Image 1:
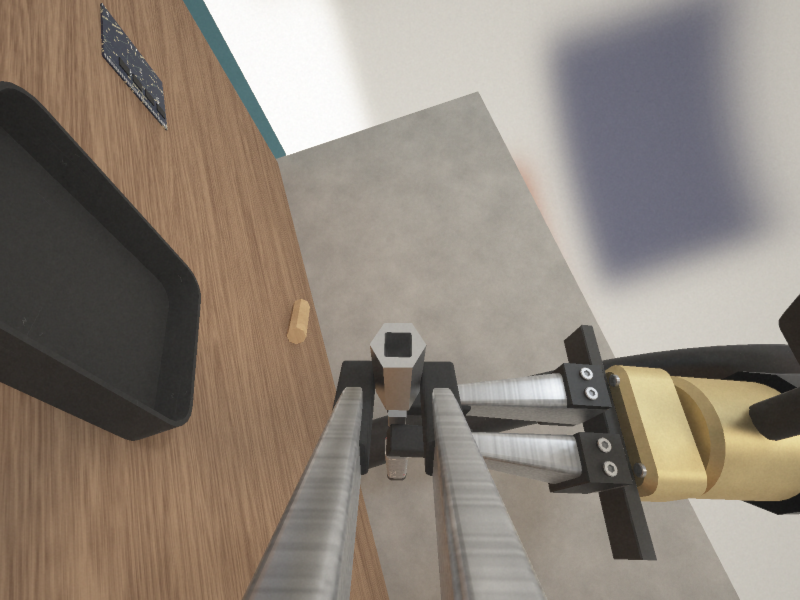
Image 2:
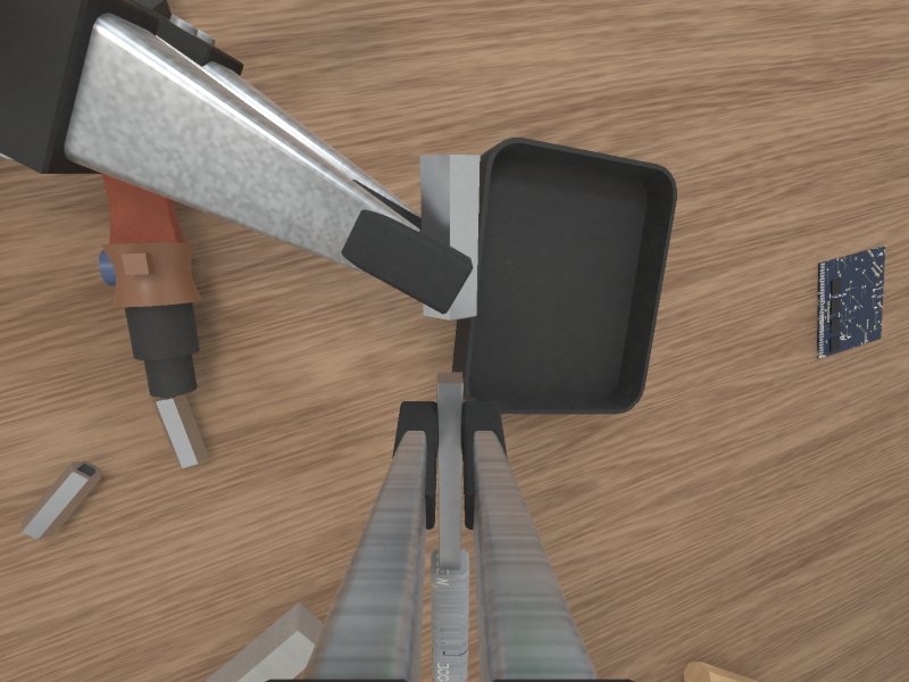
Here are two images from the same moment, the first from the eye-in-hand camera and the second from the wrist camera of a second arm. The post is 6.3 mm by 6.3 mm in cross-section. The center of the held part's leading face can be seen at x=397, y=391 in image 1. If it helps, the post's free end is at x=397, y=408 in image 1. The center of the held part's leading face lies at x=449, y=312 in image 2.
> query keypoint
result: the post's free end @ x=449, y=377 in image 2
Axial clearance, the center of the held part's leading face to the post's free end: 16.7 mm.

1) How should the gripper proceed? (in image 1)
It's lined up and straight, so push it straight on.
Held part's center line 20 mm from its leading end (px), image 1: x=397, y=366
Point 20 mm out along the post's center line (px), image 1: x=397, y=388
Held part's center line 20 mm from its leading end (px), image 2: x=449, y=224
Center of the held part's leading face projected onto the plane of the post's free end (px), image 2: x=449, y=377
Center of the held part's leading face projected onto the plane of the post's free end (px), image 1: x=397, y=408
